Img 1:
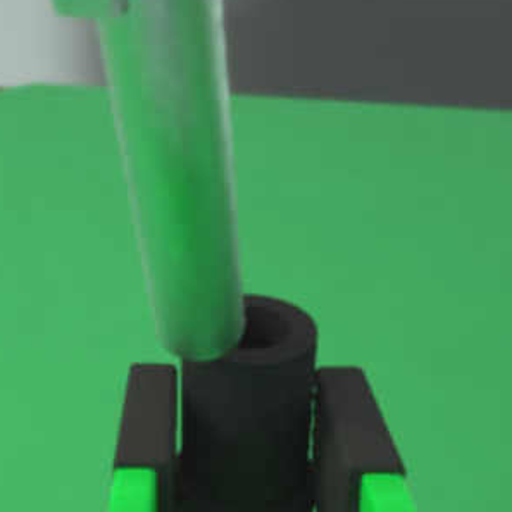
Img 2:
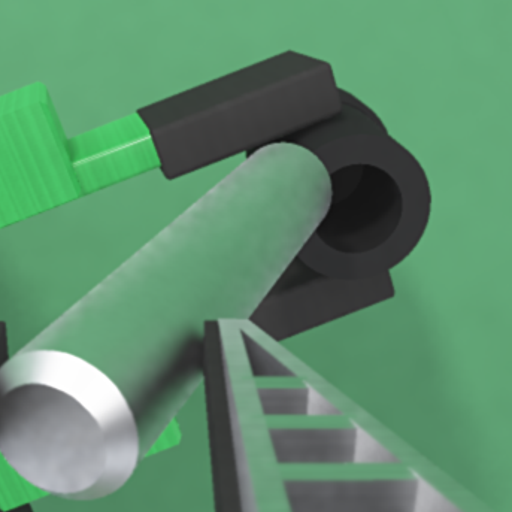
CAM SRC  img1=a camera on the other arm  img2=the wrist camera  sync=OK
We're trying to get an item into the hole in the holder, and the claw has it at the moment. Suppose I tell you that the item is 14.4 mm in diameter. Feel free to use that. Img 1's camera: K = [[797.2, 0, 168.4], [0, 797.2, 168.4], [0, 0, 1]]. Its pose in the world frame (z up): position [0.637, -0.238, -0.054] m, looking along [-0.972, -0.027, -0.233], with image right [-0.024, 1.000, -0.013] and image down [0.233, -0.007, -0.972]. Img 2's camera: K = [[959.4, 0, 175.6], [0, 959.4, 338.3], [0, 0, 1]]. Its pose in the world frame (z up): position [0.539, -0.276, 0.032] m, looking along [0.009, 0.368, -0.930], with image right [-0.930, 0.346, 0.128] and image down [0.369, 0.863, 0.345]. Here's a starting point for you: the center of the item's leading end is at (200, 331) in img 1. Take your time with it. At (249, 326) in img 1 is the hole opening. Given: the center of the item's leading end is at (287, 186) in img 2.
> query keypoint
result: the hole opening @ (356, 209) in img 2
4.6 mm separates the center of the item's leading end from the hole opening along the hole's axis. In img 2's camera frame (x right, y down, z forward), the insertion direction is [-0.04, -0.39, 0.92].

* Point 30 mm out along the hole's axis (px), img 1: (255, 165)
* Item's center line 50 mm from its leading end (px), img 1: (167, 80)
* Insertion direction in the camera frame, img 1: [0.00, 0.94, 0.33]
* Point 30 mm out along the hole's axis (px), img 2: (404, 271)
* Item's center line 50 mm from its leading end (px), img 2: (170, 311)
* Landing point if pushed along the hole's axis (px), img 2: (283, 179)
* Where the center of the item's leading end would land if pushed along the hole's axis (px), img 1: (200, 355)
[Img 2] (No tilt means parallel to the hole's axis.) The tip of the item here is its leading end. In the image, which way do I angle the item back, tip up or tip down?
Tip down
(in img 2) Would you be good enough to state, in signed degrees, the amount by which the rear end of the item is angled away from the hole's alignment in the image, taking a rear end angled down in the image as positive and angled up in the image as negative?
+2.2°
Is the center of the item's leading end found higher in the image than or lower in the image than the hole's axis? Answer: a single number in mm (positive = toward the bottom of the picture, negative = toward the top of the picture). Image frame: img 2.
-4.9
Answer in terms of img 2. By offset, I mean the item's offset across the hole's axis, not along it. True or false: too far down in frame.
False
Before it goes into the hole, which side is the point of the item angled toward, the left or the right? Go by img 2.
It's angled toward the right.
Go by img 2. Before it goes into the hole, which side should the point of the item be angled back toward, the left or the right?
It should be angled back toward the left.
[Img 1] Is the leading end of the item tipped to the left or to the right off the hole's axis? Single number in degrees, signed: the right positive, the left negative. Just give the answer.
+4.3
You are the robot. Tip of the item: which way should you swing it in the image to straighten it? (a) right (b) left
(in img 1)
b
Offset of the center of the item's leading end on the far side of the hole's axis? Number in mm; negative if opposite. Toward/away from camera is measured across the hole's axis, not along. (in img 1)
-10.0
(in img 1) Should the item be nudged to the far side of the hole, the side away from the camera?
Yes
